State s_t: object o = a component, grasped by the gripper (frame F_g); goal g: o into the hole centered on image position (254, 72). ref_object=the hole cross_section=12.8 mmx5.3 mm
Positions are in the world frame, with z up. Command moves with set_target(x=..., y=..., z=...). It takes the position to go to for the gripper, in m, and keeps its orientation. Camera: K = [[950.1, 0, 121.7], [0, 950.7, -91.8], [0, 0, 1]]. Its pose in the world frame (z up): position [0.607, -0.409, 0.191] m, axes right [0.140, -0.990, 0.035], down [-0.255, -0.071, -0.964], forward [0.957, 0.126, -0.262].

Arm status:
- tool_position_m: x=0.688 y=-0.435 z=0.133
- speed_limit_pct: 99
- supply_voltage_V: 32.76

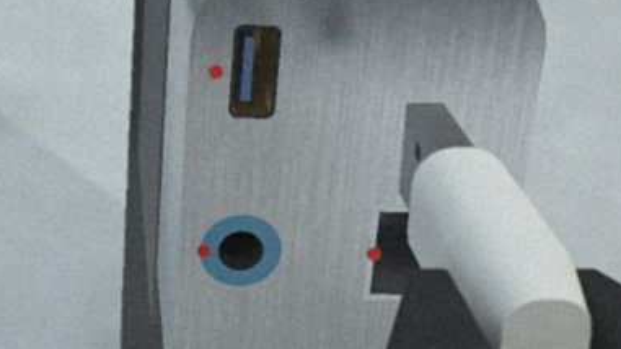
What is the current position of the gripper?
x=0.688 y=-0.435 z=0.133
